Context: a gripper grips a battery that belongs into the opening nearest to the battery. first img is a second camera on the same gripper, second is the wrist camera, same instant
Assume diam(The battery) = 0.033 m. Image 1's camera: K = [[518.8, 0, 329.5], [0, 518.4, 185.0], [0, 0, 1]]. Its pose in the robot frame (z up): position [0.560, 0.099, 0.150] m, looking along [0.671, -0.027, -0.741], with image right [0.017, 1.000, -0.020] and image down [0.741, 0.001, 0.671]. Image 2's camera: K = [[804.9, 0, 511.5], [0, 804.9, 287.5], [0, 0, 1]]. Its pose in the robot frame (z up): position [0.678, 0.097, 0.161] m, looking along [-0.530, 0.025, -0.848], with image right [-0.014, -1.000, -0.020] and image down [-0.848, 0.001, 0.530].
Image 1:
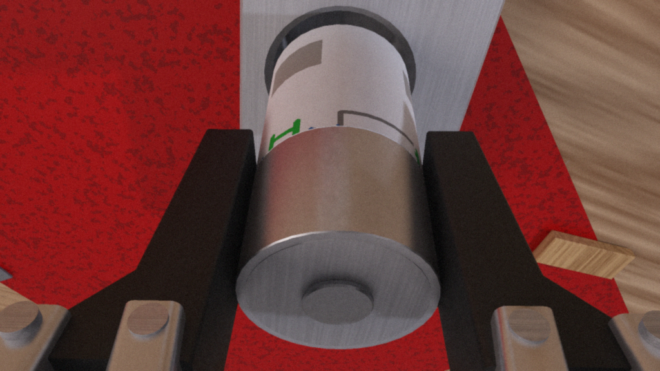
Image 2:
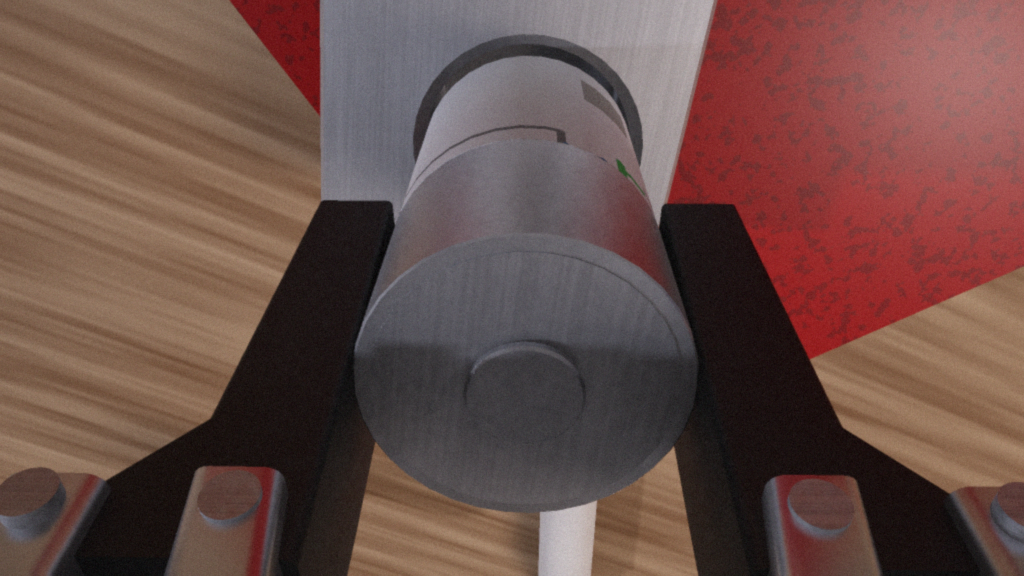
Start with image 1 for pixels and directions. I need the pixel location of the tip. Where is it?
(340, 86)

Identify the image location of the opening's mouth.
(339, 79)

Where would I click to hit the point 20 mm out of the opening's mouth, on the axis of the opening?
(339, 126)

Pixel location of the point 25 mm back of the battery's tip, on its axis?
(339, 153)

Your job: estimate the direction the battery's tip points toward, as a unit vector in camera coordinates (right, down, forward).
[0.02, -0.70, 0.72]

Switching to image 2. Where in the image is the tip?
(527, 158)

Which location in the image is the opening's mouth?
(527, 150)

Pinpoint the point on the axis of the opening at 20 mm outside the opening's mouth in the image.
(527, 204)

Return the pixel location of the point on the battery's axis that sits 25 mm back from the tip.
(526, 226)

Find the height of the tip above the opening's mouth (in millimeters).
3 mm

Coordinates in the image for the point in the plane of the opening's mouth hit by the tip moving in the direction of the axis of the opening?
(527, 150)

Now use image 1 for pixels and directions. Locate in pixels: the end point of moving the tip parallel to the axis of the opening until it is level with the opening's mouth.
(340, 79)

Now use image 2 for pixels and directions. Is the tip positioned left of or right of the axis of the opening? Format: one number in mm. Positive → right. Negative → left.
0

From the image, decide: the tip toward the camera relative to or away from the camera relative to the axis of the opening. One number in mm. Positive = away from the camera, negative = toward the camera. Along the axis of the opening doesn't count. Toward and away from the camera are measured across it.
0

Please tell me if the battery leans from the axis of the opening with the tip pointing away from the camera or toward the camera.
Away

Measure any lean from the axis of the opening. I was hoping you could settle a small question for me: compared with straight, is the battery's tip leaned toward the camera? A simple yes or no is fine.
No
